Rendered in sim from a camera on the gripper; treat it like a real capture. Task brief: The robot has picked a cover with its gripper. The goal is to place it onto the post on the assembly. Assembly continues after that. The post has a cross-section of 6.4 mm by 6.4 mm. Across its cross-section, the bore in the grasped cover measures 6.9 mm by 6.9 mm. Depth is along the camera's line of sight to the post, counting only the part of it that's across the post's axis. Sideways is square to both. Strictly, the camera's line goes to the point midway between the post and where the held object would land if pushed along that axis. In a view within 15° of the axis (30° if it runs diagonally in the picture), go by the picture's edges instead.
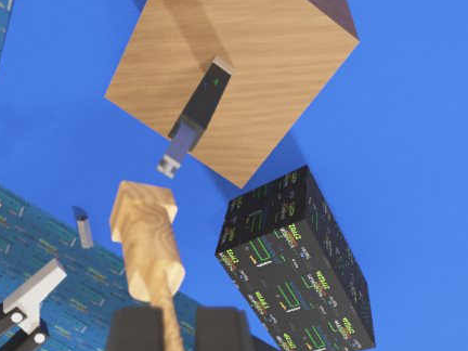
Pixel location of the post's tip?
(167, 168)

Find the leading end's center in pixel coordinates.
(140, 205)

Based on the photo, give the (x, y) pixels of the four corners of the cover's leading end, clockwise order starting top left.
(121, 179), (172, 188), (157, 228), (108, 221)

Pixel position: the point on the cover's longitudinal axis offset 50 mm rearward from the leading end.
(169, 340)

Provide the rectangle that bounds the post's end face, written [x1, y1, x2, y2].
[158, 159, 175, 176]

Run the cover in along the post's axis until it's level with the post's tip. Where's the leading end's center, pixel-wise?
(157, 174)

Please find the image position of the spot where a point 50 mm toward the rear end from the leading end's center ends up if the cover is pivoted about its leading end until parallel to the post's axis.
(75, 320)

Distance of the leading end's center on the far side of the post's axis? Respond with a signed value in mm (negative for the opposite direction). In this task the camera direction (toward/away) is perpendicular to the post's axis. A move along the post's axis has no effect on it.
4.0

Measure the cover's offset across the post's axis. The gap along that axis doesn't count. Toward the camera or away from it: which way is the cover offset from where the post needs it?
Away

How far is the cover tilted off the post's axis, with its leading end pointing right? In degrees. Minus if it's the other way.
-25

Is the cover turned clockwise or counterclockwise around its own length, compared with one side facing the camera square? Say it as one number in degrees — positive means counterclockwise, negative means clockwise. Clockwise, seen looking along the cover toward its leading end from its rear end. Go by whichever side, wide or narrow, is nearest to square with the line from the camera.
-26

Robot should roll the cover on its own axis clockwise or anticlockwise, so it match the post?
clockwise

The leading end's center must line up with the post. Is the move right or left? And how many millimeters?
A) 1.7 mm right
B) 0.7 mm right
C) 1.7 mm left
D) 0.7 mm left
A

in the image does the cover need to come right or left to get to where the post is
right
